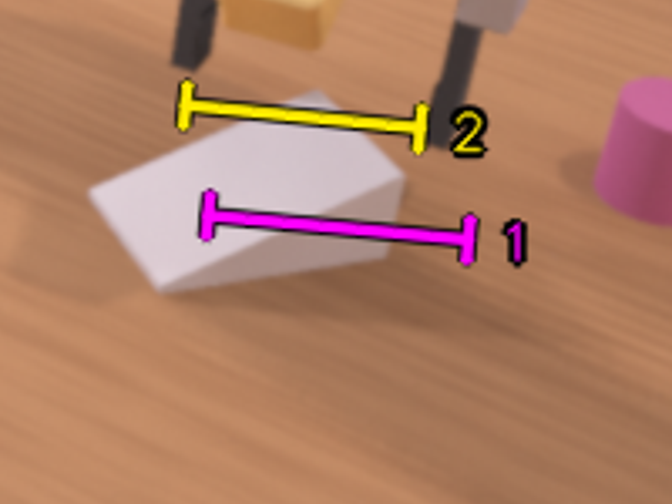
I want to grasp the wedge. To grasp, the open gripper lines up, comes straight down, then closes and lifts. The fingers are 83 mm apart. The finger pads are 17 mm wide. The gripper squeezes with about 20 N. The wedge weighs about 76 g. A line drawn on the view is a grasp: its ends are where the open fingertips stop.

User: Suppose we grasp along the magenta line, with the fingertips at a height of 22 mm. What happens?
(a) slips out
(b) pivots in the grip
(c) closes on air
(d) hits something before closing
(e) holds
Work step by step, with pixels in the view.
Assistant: Open fingertips: (208, 215) and (468, 239)
Way in: clear.
The fingers overlap it by 2 mm from their tips.
They meet a corner or a slope.
That's too steep for friction to hold.
Answer: a
